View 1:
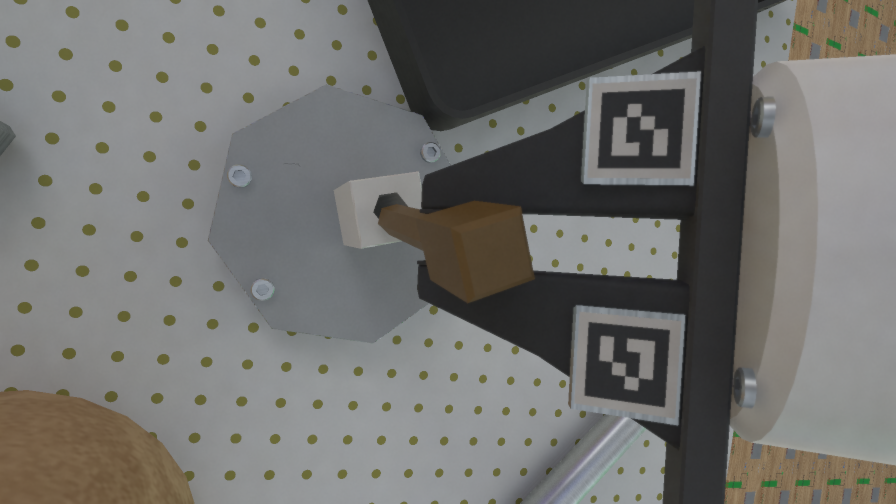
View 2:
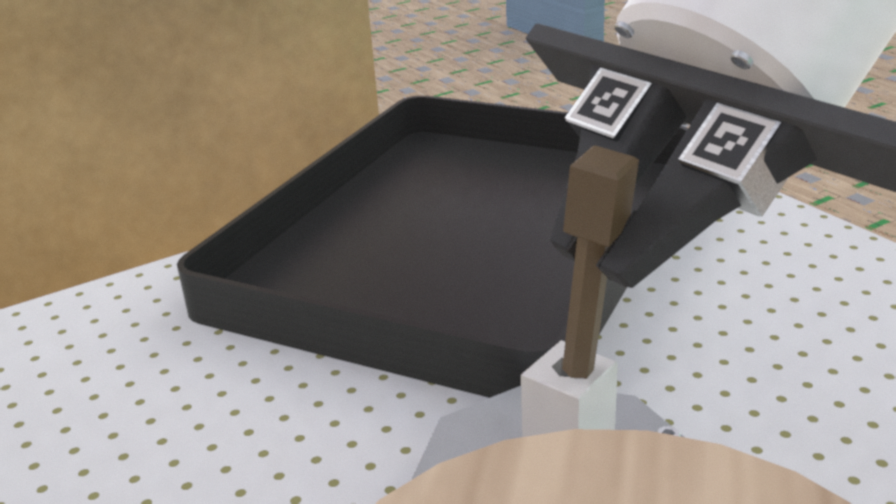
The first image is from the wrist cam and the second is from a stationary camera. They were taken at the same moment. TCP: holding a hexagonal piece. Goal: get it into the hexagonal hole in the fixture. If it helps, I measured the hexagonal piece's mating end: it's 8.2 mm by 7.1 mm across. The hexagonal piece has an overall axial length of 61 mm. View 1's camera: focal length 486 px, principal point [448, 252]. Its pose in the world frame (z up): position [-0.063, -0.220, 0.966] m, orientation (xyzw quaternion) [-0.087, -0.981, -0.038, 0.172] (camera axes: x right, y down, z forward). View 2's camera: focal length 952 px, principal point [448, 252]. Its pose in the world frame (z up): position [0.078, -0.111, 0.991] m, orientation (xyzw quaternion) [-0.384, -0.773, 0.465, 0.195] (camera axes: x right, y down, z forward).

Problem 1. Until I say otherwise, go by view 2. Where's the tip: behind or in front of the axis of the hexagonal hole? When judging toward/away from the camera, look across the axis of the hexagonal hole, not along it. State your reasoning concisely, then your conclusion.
View 2: tip at [577, 369], hexagonal hole at [569, 367]
View 1: tip at [392, 219], hexagonal hole at [390, 209]
Let g be the gap along the axis, d the offset away from view 2's camera, and s the offset to the right in view 2
s ≈ 2.2 mm
In view 2 it looks -0.5 mm out along the axis: 0.8 g + 0.59 d = -0.5
In view 1 it looks 0.0 mm out along the axis: 0.24 g + 0.83 d + 0.51 s = 0.0
Solving: g = 0.5 mm, d = -1.5 mm
Answer: in front
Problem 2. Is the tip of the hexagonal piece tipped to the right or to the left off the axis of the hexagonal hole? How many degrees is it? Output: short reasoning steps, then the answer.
Tip at [577, 369]
50 mm back along its center line: [599, 202]
If it were straight, that would be at [580, 195]
The difference has a component of 19.1 px to the right
At about 4.36 px/mm, that's 19.1 / 4.36 = 4.4 mm
Its rear end leans asin(4.4 / 50) = 5° that way, so its tip points to the left
Answer: 5° left
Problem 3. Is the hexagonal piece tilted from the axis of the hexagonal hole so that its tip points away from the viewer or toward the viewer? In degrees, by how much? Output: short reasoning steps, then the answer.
If it were straight, the hexagonal piece would be seen about 53° from end-on
It's seen about 50° from end-on
Its rear end leans 53 - 50 = 3° toward the viewer, so its tip points away from the viewer
Answer: 3° away
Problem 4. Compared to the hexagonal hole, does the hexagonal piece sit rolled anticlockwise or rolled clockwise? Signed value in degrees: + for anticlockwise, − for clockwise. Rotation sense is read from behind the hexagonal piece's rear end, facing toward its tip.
6
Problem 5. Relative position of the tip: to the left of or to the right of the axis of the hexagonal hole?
right
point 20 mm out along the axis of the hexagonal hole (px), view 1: [411, 205]
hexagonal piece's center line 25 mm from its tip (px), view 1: [421, 229]
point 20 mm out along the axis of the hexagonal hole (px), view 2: [570, 302]
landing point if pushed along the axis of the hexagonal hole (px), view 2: [577, 371]
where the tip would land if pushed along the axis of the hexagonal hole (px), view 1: [392, 219]
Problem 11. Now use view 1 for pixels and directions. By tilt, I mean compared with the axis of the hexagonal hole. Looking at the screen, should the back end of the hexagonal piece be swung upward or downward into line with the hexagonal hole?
upward
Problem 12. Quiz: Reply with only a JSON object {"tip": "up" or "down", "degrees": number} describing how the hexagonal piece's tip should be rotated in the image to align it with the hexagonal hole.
{"tip": "down", "degrees": 6}
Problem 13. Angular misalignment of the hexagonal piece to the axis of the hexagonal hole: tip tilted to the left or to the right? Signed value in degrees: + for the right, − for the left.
-1
